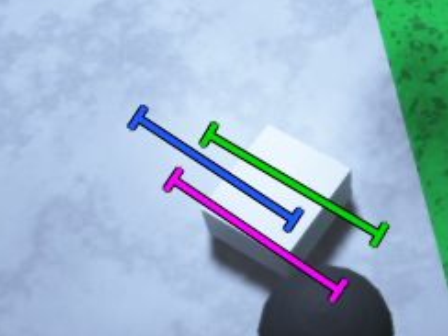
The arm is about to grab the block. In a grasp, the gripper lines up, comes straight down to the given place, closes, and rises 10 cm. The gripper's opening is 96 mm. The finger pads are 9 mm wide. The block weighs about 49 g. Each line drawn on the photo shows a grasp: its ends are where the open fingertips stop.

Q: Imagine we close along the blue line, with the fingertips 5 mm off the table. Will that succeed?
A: No
